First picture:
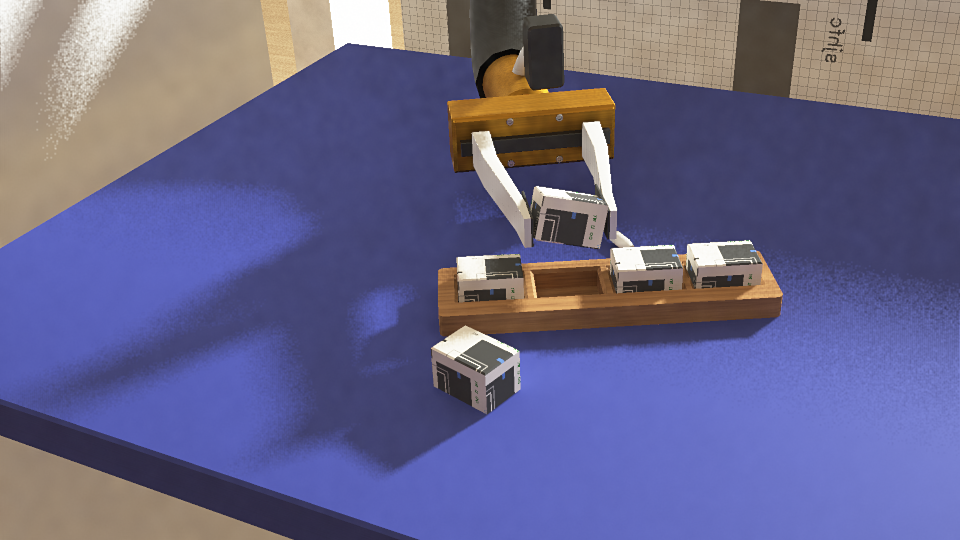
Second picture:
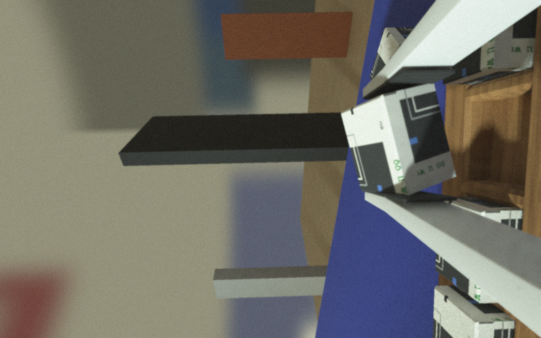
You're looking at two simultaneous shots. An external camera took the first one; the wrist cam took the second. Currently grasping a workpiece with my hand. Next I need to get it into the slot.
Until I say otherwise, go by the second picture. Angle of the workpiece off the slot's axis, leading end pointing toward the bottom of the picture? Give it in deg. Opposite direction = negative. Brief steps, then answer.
Leading end at (417, 134)
20 mm back along its center line: (383, 145)
If it were straight, that would be at (374, 135)
The difference has a component of 10.0 px toward the bottom of the picture
At about 2.26 px/mm, that's 10.0 / 2.26 = 4.4 mm
Its back end leans asin(4.4 / 20) = 13° that way, so its leading end points toward the top of the picture
Final answer: -13

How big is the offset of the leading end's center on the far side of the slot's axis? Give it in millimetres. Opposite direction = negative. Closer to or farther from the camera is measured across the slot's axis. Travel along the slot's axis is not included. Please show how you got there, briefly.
The second picture: leading end at (417, 134), slot at (491, 141)
The first picture: leading end at (562, 239), slot at (567, 281)
Let g be the gap along the axis, d the offset away from the second picture's camera, and s the offset downward in the second picture
s ≈ -3.7 mm
In the second picture it looks 25.6 mm out along the axis: 0.75 g + 0.66 d + 0.01 s = 25.6
In the first picture it looks 24.8 mm out along the axis: 0.85 g - 0.53 d + 0.05 s = 24.8
Solving: g = 31.4 mm, d = 3.2 mm
Final answer: 3.2

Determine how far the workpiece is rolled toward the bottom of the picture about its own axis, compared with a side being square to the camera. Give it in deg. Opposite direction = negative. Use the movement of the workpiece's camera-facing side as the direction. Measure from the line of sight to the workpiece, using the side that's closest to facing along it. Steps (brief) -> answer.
Across its leading end, its midline runs from (407, 94) to (427, 173)
Square to the camera, that would run from (404, 96) to (431, 173)
So it's rolled about 6° toward the bottom of the picture
Final answer: 6

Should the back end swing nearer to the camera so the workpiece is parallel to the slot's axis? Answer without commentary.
no

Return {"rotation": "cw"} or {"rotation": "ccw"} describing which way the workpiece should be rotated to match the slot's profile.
{"rotation": "cw"}

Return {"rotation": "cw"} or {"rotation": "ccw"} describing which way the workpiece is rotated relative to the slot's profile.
{"rotation": "ccw"}

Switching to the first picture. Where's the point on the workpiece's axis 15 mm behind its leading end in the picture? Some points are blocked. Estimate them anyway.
(567, 215)

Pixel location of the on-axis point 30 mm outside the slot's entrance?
(567, 238)

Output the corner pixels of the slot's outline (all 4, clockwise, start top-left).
(533, 271), (597, 267), (603, 292), (537, 296)

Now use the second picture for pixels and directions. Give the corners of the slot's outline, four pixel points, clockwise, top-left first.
(468, 101), (526, 88), (519, 191), (464, 181)

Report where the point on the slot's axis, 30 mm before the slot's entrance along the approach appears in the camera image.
(424, 142)

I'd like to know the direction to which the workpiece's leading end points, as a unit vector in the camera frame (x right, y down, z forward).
[0.92, -0.27, 0.29]

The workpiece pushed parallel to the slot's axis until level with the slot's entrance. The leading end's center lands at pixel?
(485, 133)

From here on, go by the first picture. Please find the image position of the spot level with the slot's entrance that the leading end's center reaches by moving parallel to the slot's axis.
(562, 284)

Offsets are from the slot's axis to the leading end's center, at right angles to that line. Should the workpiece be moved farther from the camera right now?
Yes

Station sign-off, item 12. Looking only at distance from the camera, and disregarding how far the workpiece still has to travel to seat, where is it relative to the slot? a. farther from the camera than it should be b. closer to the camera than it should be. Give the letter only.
b
